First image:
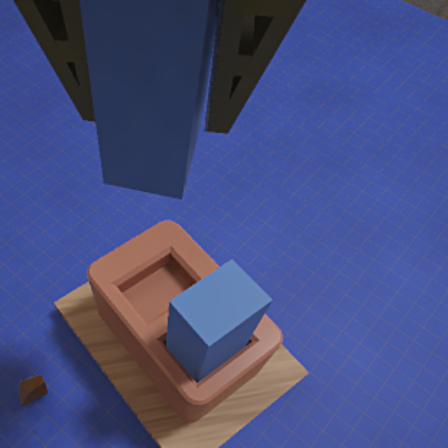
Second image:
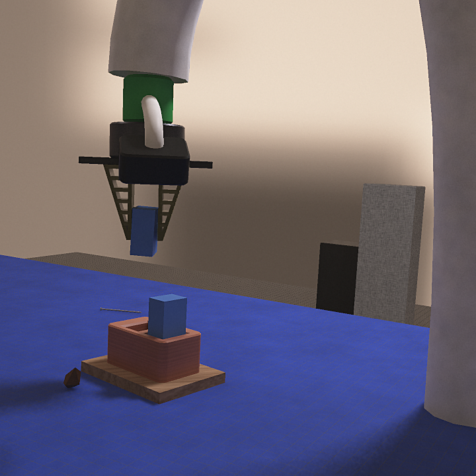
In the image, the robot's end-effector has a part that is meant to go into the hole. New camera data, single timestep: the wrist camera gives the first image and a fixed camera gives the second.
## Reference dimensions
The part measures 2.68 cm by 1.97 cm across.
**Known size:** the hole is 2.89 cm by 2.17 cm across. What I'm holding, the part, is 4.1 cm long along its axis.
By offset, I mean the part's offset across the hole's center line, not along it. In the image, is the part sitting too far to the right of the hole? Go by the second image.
No
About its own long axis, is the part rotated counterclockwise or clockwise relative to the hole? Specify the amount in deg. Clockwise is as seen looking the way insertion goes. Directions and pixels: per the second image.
40° counterclockwise
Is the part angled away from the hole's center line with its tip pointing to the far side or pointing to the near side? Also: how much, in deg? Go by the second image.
2° to the far side
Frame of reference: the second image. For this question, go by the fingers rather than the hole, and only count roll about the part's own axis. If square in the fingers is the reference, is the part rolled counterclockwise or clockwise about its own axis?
clockwise
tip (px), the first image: (154, 151)
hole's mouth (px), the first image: (159, 284)
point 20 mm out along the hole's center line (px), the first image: (159, 255)
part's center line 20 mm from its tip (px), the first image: (157, 70)
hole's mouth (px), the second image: (143, 325)
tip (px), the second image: (143, 253)
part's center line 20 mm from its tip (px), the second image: (145, 231)
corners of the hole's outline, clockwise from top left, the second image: (122, 325), (147, 321), (162, 325), (138, 330)
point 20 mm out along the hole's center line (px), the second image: (143, 304)
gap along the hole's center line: 67 mm
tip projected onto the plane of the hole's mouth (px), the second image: (141, 326)
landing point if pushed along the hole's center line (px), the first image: (154, 288)
